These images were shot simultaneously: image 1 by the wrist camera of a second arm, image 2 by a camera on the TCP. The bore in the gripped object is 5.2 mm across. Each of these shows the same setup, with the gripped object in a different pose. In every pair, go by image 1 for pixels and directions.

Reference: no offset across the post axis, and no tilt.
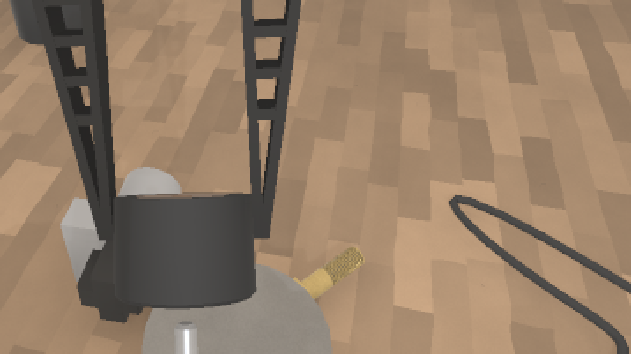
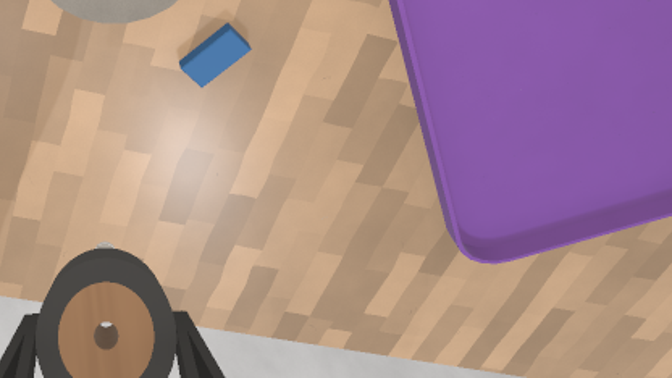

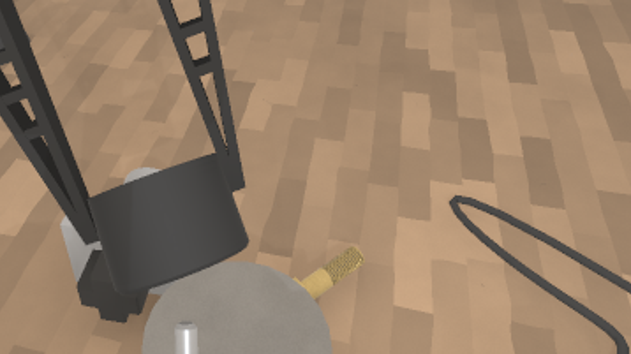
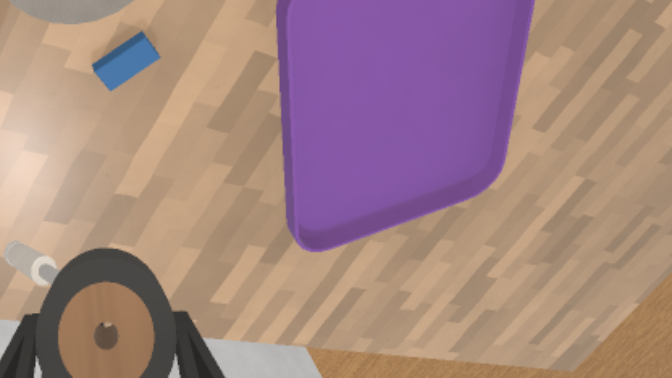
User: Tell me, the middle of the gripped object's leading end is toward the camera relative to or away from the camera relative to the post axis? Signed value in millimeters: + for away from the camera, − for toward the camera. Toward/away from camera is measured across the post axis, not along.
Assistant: -1.5
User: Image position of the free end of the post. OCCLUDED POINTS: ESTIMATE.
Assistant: (185, 323)
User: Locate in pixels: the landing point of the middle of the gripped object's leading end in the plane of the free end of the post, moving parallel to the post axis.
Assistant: (185, 324)

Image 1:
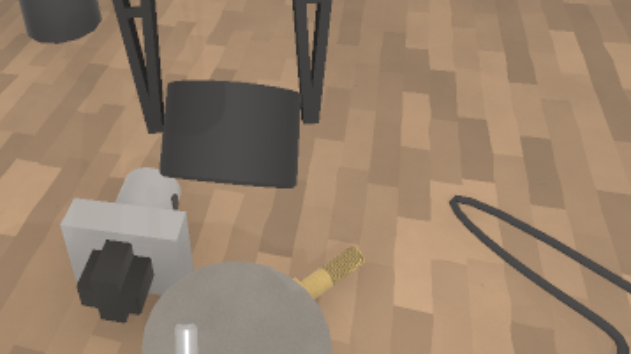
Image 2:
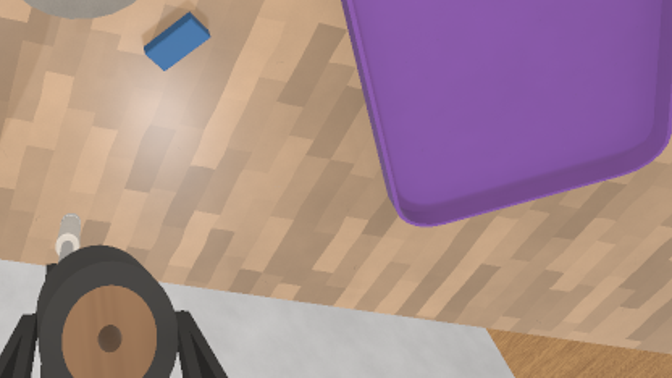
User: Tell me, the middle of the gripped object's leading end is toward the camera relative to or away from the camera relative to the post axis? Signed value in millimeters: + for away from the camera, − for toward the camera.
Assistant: -0.4
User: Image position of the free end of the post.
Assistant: (185, 323)
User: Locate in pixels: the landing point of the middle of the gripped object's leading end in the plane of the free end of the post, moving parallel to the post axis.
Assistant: (232, 322)

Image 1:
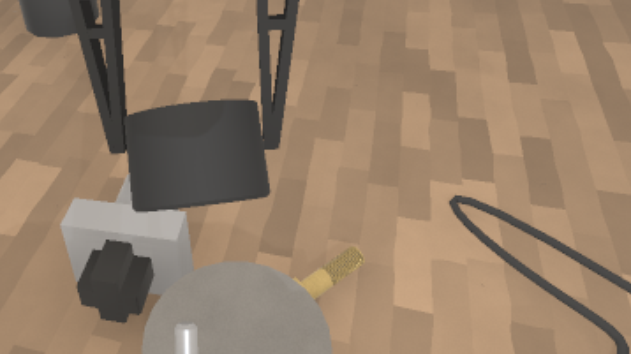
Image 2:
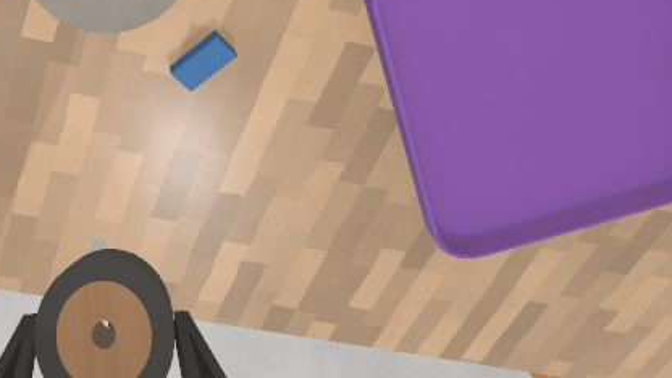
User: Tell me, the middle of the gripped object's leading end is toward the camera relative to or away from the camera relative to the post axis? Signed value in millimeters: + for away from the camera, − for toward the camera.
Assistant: -1.3
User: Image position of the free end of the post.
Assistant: (185, 323)
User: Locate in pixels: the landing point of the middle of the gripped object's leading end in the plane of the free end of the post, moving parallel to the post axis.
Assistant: (205, 324)

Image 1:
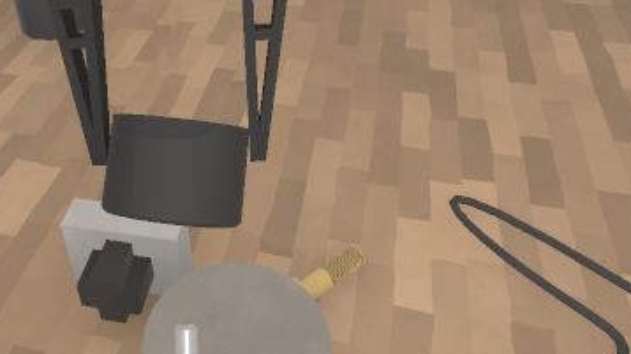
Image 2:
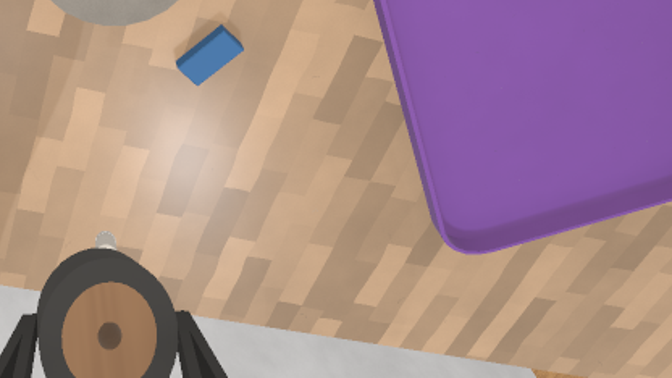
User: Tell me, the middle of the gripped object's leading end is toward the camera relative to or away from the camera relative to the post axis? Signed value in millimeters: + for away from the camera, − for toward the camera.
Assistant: -2.7
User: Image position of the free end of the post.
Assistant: (185, 323)
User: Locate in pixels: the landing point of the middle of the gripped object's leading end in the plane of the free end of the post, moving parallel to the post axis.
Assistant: (173, 326)

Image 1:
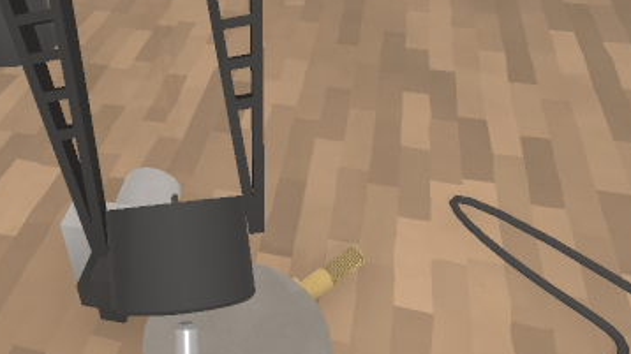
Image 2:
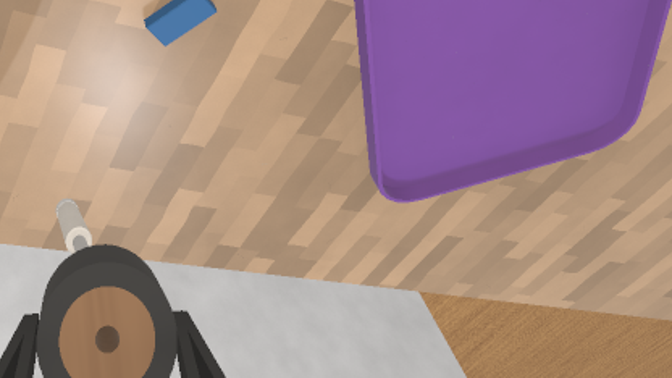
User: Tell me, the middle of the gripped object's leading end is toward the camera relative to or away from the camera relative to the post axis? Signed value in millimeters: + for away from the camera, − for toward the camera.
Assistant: -1.7
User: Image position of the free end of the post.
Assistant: (185, 323)
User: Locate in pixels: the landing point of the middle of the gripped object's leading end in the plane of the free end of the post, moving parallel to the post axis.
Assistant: (185, 324)
